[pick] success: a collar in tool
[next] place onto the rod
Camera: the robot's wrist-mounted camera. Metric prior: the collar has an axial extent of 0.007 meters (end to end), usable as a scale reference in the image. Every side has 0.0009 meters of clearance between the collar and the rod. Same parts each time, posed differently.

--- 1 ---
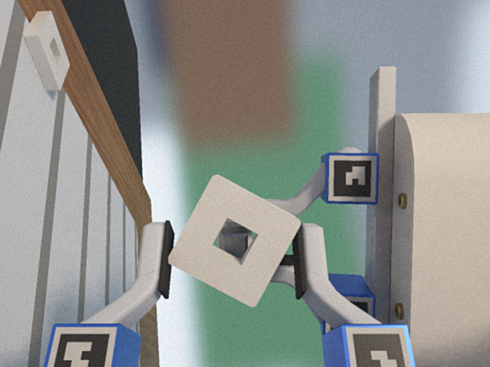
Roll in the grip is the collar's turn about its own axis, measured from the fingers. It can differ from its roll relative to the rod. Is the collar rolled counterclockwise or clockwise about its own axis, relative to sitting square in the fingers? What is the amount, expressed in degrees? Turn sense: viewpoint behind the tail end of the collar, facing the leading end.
clockwise, 28°
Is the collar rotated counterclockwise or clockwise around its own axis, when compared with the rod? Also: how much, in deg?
clockwise, 28°
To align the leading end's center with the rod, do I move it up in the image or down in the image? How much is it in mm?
down, 4 mm
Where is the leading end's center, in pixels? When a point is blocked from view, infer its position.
(234, 237)
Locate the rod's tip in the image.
(234, 247)
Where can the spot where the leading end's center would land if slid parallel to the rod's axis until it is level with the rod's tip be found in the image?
(234, 235)

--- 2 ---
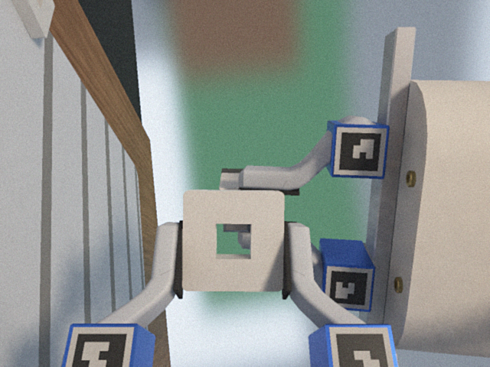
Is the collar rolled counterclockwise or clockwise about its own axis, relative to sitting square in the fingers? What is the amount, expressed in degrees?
0°
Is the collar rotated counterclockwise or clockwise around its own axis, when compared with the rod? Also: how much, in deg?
0°
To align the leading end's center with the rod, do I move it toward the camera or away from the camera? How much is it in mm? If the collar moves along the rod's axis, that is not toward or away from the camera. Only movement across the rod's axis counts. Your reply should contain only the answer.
toward, 5 mm
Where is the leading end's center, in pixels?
(233, 237)
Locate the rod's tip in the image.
(236, 220)
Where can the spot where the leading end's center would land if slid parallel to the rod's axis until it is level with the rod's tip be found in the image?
(233, 233)

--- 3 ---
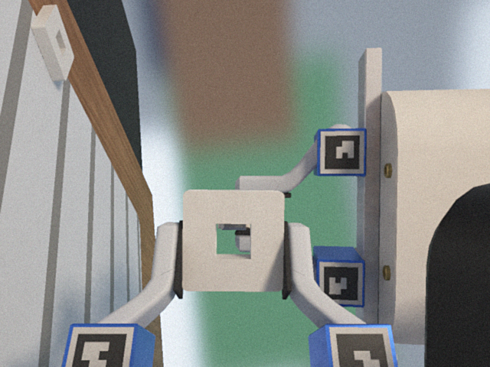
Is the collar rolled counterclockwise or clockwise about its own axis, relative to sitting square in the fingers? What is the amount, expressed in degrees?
0°
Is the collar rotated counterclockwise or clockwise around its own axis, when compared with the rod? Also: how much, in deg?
clockwise, 1°
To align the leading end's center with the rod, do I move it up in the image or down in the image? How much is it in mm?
up, 5 mm
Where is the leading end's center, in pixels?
(233, 237)
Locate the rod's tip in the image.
(233, 218)
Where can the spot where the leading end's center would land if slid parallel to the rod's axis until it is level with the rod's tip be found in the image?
(233, 230)

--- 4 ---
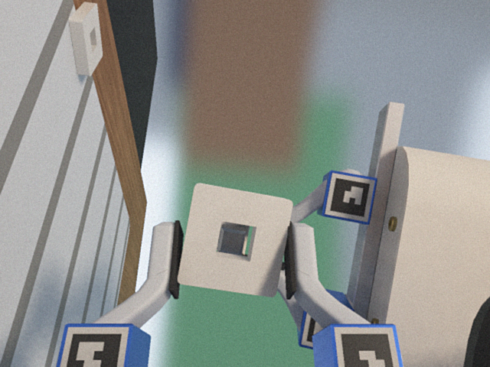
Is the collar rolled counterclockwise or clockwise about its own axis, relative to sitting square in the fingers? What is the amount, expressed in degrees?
clockwise, 10°
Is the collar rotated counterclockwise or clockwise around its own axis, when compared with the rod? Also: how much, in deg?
0°
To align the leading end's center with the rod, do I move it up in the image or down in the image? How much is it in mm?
down, 3 mm
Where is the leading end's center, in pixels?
(234, 237)
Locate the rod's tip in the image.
(231, 242)
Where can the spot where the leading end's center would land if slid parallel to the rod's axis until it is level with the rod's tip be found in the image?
(233, 233)

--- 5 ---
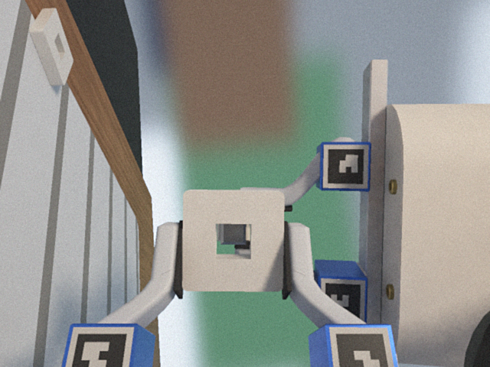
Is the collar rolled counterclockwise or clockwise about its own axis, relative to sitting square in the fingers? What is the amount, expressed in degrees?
0°
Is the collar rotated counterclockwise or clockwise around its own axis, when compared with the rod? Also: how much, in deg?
0°
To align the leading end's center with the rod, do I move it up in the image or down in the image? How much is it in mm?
0 mm
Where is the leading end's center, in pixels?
(233, 237)
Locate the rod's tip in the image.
(233, 232)
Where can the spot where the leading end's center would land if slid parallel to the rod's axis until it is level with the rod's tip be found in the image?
(233, 232)

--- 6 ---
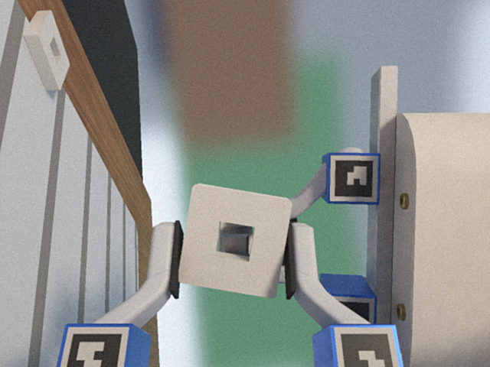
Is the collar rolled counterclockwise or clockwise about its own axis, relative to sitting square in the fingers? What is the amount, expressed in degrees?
clockwise, 9°
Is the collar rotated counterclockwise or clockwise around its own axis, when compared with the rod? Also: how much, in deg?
clockwise, 9°
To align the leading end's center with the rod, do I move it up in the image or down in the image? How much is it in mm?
down, 4 mm
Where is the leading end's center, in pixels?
(235, 237)
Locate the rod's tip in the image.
(235, 247)
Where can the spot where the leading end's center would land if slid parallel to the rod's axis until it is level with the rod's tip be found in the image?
(235, 235)
